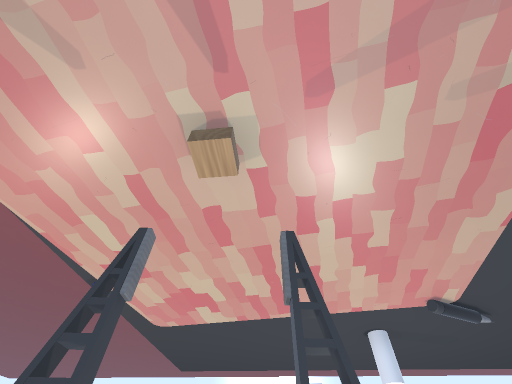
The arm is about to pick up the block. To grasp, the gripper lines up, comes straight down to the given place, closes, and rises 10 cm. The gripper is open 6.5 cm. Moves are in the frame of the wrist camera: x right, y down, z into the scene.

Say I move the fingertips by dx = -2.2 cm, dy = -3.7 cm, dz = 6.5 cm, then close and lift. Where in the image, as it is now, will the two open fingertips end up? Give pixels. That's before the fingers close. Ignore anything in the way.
[159, 171] and [243, 173]

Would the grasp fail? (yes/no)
yes

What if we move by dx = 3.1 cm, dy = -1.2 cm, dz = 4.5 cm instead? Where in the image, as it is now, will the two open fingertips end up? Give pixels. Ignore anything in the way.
[224, 204] and [317, 206]
